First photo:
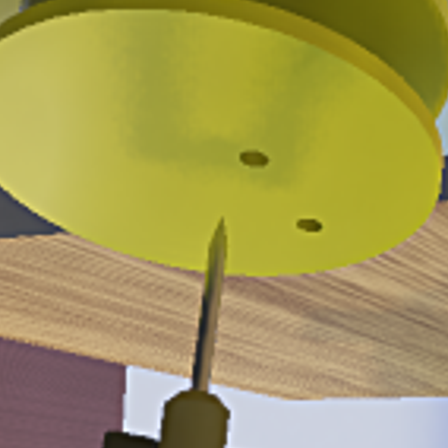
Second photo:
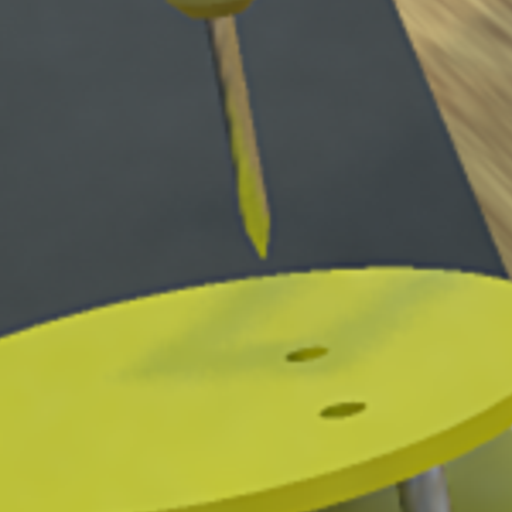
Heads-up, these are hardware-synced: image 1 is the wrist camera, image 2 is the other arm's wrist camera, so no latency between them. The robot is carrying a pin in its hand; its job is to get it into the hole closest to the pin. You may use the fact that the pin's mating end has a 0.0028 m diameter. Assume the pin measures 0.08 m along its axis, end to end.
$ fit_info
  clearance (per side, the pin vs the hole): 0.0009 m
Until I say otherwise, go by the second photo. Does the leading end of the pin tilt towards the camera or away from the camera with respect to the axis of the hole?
Away

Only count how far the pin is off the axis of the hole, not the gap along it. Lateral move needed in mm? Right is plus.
3 mm

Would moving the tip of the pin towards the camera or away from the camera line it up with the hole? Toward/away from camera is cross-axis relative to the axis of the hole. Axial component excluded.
Towards

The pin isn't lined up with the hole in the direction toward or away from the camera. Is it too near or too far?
Too far
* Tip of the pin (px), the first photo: (222, 218)
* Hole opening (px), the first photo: (253, 159)
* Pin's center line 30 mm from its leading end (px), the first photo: (196, 411)
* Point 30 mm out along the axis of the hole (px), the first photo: (223, 341)
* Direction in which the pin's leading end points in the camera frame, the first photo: [0.13, -0.97, 0.18]
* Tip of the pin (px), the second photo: (263, 257)
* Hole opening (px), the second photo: (307, 354)
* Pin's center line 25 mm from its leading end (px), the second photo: (222, 35)
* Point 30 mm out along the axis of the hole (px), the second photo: (255, 88)
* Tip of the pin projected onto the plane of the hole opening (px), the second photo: (282, 353)
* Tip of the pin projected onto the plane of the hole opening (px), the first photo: (233, 152)
